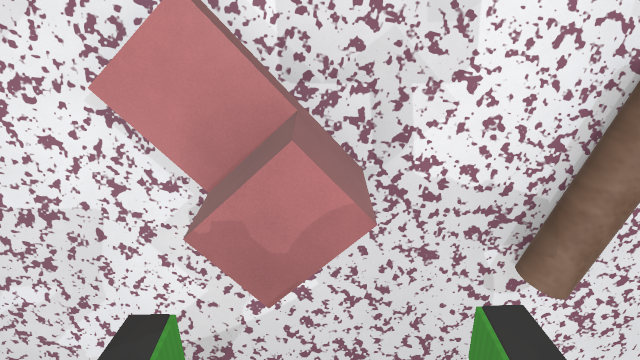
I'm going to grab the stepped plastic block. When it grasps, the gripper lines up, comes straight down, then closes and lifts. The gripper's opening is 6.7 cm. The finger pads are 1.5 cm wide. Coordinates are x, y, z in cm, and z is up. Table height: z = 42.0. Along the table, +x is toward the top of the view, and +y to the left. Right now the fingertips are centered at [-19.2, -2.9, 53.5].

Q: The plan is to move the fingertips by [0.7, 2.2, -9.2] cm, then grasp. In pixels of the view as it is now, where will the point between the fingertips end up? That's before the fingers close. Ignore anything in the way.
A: [270, 162]

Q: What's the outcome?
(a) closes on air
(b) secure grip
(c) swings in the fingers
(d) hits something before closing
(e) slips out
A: d
